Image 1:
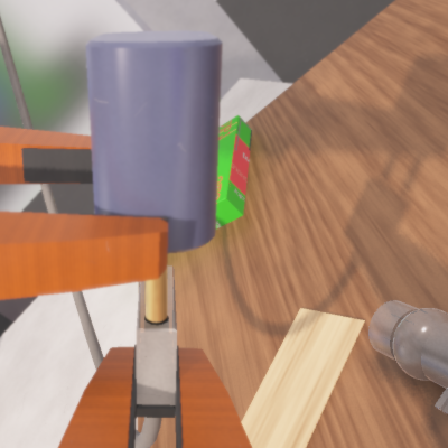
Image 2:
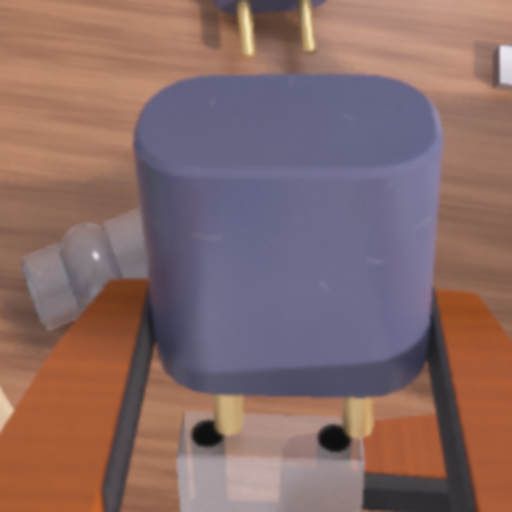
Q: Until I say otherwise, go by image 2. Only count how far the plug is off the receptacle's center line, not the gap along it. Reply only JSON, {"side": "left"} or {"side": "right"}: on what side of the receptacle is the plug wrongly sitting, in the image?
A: {"side": "right"}

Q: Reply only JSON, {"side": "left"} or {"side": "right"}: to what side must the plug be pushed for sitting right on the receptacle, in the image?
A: {"side": "left"}

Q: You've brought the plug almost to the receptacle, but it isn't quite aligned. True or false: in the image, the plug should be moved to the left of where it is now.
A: True
